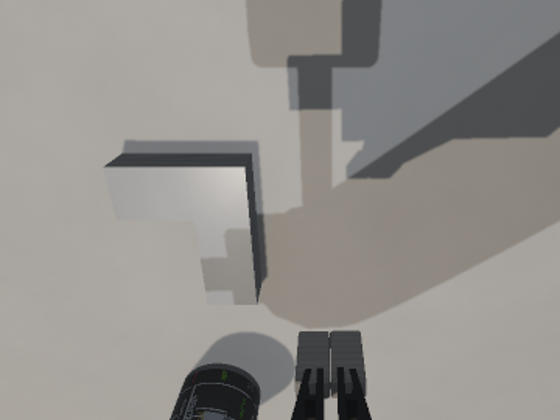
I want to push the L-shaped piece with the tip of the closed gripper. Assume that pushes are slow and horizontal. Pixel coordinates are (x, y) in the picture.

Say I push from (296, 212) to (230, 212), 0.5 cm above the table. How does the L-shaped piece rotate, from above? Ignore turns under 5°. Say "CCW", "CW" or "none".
none
